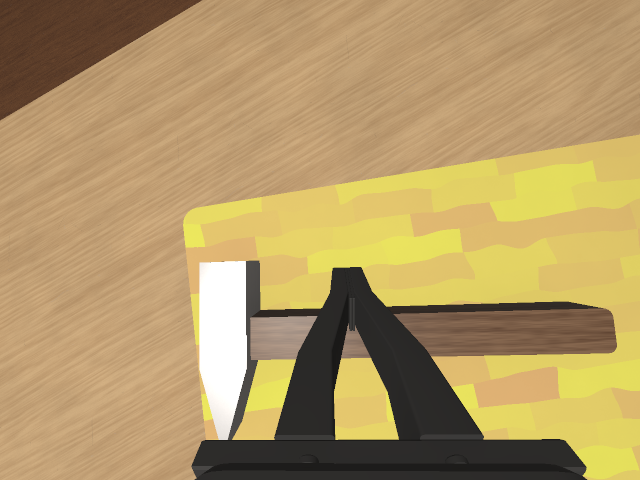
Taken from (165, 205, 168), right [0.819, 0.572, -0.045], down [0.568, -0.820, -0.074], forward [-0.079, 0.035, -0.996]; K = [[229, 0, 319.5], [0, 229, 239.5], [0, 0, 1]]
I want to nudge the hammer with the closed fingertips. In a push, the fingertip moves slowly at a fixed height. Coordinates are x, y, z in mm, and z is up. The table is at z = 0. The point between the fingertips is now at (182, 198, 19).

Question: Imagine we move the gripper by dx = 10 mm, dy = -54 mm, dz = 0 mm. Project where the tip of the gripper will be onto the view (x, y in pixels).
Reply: (310, 361)

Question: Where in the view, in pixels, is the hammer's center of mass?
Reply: (253, 329)

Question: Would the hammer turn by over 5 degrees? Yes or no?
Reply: Yes
